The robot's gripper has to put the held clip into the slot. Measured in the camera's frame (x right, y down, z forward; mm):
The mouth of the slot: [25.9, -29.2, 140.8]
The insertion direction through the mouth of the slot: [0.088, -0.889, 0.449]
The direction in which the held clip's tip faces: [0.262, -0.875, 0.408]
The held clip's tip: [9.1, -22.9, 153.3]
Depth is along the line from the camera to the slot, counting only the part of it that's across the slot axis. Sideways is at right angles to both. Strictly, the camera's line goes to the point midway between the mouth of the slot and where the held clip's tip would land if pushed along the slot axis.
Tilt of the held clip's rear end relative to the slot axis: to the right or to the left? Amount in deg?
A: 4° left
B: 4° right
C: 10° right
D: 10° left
D
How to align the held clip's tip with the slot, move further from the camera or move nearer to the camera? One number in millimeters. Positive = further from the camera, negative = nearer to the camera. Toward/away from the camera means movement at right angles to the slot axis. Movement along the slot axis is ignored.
-12.6
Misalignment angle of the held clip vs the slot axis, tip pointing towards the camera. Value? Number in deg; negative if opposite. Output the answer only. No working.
1
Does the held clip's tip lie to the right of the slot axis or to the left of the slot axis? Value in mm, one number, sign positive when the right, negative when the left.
-17.8
